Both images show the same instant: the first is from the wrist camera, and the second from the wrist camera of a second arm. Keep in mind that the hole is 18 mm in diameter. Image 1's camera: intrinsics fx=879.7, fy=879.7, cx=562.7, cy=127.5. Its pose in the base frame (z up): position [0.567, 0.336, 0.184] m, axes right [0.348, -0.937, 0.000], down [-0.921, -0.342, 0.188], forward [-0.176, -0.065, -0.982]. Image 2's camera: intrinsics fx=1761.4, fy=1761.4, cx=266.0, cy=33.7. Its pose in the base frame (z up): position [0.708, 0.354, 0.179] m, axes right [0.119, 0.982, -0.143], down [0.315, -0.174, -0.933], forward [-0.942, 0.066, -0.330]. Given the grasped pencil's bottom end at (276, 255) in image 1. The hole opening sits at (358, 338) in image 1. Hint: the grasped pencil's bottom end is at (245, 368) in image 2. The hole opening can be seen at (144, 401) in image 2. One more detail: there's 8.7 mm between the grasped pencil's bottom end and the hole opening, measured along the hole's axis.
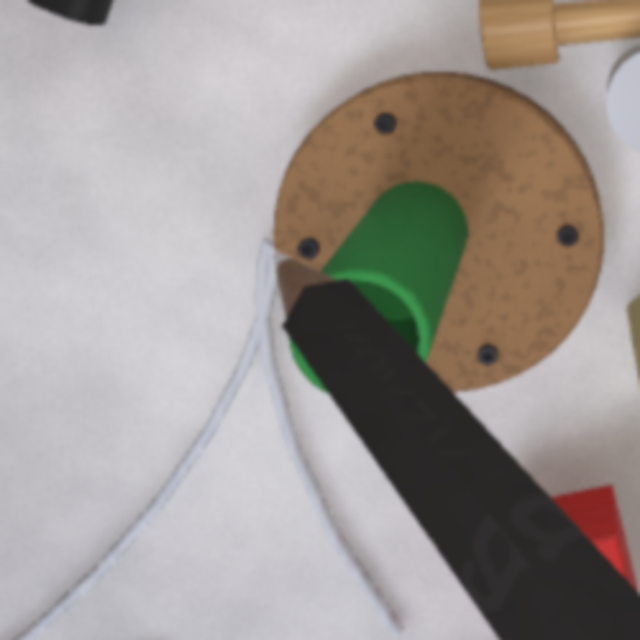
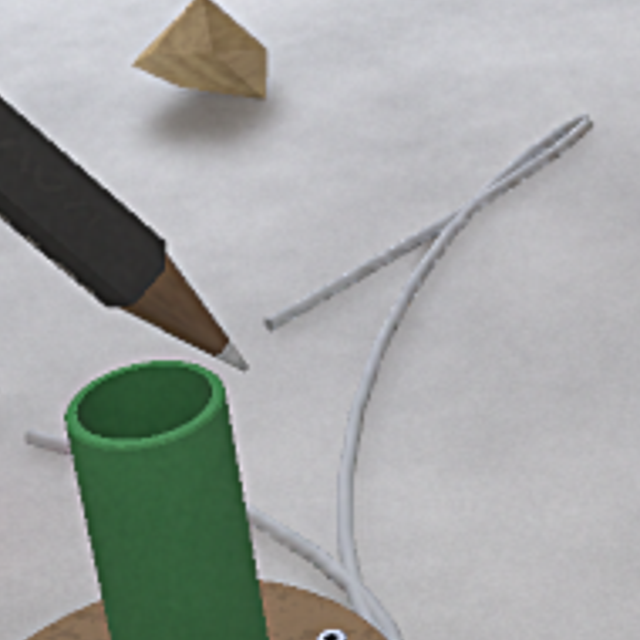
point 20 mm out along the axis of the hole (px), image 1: (322, 405)
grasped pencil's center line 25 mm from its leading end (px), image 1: (342, 338)
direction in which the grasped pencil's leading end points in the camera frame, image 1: [-0.56, -0.26, 0.79]
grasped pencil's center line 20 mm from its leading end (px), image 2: (134, 272)
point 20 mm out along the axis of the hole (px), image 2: (118, 264)
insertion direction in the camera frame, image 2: [0.14, 0.93, 0.33]
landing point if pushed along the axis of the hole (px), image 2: (256, 429)
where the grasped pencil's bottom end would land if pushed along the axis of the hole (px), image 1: (295, 236)
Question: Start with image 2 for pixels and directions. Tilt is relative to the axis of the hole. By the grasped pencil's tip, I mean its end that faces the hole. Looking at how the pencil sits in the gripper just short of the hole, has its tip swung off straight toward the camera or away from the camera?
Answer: Its tip has swung 6° away from the camera.
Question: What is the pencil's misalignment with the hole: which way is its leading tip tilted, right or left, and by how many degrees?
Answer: Right, 34 degrees
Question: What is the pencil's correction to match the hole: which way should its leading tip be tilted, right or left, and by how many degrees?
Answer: Left, 34 degrees
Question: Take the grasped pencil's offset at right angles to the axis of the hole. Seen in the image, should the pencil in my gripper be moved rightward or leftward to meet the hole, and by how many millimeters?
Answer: Leftward, 13.3 mm
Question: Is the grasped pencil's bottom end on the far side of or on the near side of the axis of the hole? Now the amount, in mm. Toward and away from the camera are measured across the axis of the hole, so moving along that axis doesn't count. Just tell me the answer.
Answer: 12.0 mm to the near side
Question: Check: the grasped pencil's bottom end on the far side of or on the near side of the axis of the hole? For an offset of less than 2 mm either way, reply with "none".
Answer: near side
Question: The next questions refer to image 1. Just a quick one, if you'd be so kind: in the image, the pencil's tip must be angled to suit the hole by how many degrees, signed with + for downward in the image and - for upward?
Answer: +6°
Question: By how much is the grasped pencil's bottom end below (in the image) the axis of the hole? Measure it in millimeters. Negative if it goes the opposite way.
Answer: -15.8
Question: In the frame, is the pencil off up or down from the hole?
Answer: up
